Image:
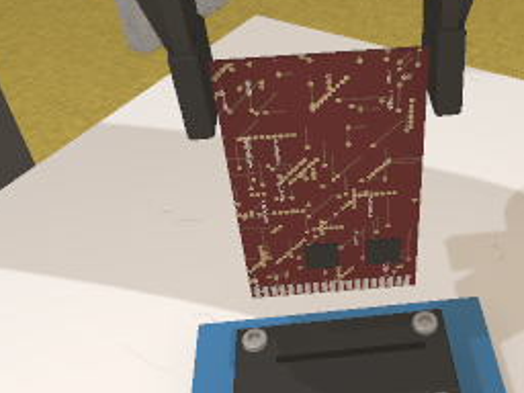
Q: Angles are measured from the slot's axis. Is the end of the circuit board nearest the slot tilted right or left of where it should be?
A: left

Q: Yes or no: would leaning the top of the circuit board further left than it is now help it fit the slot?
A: yes

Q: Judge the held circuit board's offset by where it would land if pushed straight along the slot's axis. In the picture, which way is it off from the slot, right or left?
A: left

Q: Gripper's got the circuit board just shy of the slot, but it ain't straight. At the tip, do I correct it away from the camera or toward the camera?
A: Toward
